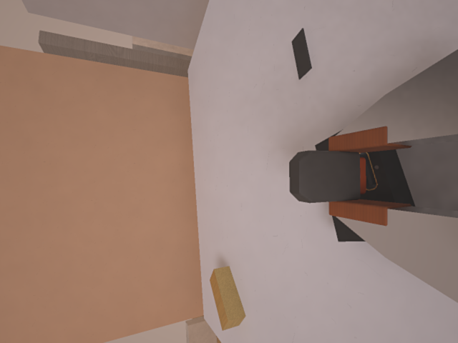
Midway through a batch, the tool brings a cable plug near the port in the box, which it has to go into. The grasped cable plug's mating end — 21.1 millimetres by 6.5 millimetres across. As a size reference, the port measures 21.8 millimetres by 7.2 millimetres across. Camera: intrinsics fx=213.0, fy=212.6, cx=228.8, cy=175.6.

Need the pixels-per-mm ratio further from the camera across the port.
1.7

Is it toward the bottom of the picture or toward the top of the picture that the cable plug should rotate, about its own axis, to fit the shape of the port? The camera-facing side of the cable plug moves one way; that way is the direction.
up

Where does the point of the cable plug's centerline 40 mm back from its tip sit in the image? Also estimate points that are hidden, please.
(302,176)

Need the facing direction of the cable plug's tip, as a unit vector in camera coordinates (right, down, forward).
[0.94, -0.01, 0.34]

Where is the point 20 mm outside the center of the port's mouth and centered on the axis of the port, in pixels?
(341,170)

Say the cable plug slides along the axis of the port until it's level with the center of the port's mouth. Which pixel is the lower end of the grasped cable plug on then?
(365,175)

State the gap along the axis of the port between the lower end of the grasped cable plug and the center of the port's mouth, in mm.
4 mm

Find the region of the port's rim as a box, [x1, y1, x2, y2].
[356, 152, 376, 189]

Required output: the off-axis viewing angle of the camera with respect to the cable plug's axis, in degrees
39°

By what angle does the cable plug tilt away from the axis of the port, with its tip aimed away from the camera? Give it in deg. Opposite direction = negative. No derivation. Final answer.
-3

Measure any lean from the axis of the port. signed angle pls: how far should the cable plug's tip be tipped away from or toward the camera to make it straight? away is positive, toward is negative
+3°

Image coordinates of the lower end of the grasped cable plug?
(360,175)

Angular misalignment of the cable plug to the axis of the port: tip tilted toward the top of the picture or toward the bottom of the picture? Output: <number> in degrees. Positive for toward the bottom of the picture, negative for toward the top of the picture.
0

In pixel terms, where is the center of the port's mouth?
(366,170)
